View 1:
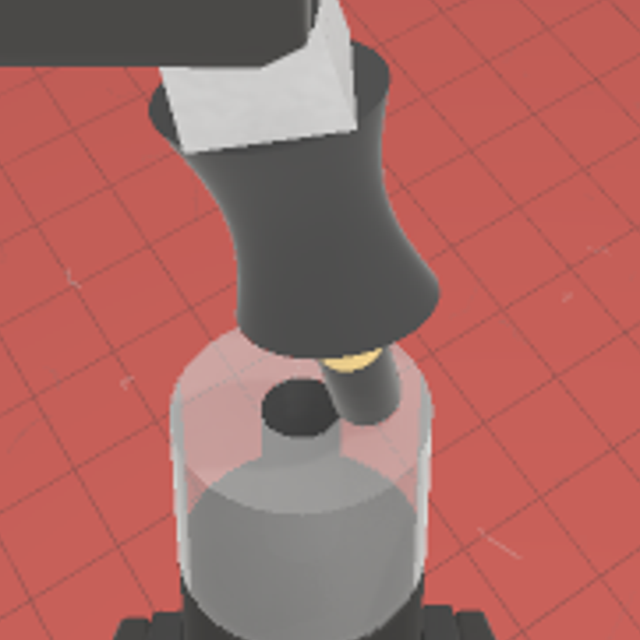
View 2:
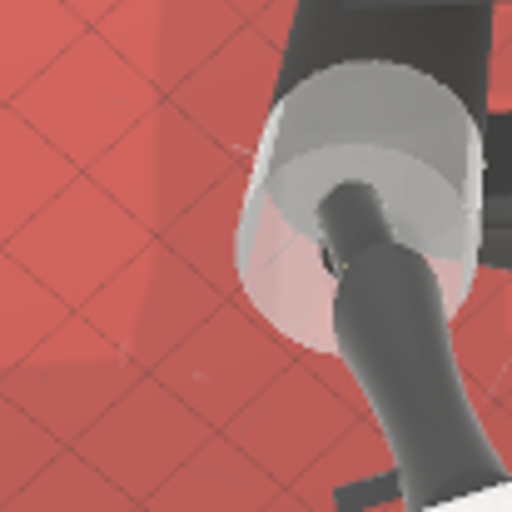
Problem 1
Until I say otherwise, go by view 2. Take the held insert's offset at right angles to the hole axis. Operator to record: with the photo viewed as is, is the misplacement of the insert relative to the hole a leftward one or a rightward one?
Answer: Leftward

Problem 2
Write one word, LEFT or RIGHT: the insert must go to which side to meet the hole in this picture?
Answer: RIGHT

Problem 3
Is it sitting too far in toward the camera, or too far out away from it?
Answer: Too far in toward the camera

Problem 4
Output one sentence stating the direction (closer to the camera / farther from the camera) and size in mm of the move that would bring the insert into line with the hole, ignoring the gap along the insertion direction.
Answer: Move it 3.8 mm farther from the camera.

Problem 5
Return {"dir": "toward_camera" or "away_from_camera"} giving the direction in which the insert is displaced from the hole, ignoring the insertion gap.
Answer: {"dir": "toward_camera"}

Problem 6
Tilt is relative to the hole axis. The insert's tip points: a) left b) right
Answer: a

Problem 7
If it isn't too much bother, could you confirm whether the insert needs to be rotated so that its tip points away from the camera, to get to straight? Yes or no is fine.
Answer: Yes
